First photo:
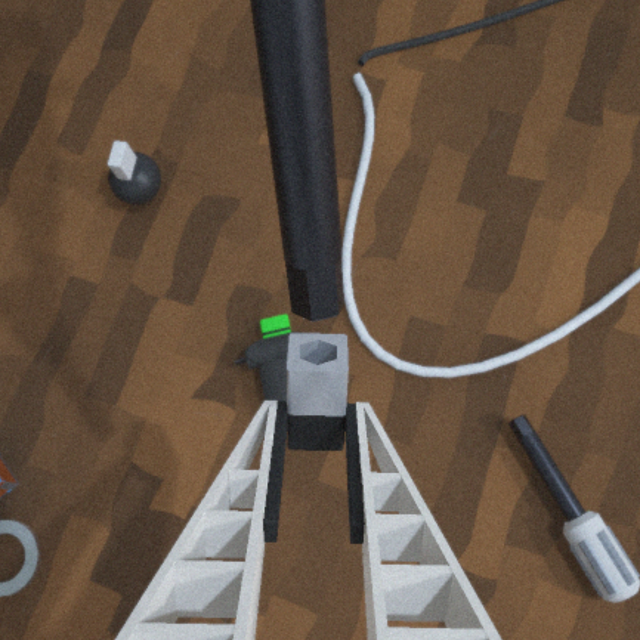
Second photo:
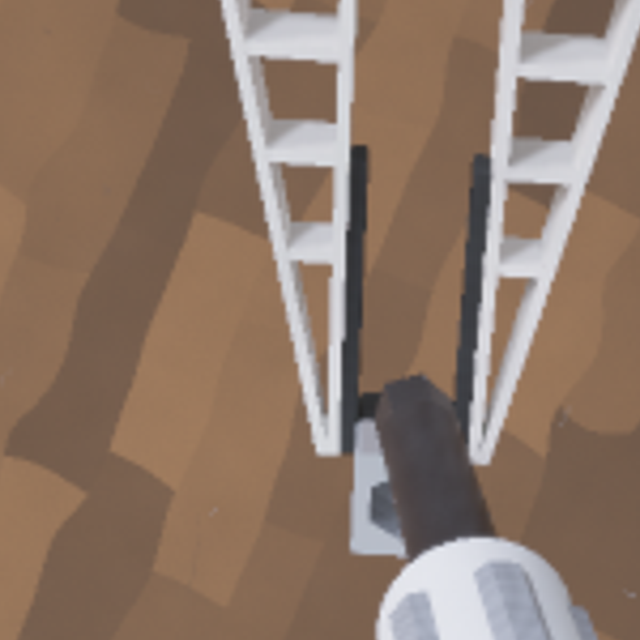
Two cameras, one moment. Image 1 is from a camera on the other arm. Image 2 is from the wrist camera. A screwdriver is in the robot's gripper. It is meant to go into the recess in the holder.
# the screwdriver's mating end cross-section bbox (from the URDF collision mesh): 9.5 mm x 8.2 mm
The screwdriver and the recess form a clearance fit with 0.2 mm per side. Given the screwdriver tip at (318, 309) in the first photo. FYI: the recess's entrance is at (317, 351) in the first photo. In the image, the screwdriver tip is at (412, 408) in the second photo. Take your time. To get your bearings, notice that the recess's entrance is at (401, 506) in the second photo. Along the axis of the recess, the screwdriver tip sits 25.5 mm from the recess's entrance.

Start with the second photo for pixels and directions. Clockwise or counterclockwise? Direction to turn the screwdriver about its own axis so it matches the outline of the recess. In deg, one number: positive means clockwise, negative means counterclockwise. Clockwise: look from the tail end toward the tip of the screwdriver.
-12
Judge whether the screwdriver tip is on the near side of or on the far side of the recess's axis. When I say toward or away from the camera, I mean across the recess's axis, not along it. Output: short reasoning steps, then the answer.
The second photo: tip at (412, 408), recess at (401, 506)
The first photo: tip at (318, 309), recess at (317, 351)
Let g be the gap along the axis, d the offset away from the second photo's camera, and s the offset to the right in the second photo
s ≈ 1.2 mm
In the second photo it looks -11.6 mm out along the axis: 0.4 g + 0.92 d - 0.01 s = -11.6
In the first photo it looks 7.3 mm out along the axis: 0.82 g + 0.57 d - 0.03 s = 7.3
Solving: g = 25.4 mm, d = -23.6 mm
=> Near side
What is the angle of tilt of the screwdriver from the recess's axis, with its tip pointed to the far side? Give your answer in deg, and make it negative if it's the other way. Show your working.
Tip at (412, 408)
50 mm back along its center line: (465, 592)
If it were straight, that would be at (411, 593)
The difference has a component of 0.0 px to the near side
At about 9.33 px/mm, that's 0.0 / 9.33 = 0.0 mm
Its tail end leans asin(0.0 / 50) = 0° that way
=> 0
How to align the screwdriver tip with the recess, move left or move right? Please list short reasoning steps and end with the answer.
Tip at (412, 408), recess at (401, 506)
Gap along the axis ≈ 25.5 mm
Pushed straight in, it lands at (412, 338)
Its miss has a component of 9.0 px right
Scale that way ≈ 7.51 px/mm
Offset = 9.0 / 7.51 = 1.2 mm
=> Left
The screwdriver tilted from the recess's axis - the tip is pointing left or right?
Left
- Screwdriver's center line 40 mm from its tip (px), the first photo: (292, 48)
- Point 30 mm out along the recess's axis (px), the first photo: (320, 224)
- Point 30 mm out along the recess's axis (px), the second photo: (400, 604)
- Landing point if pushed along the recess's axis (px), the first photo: (315, 421)
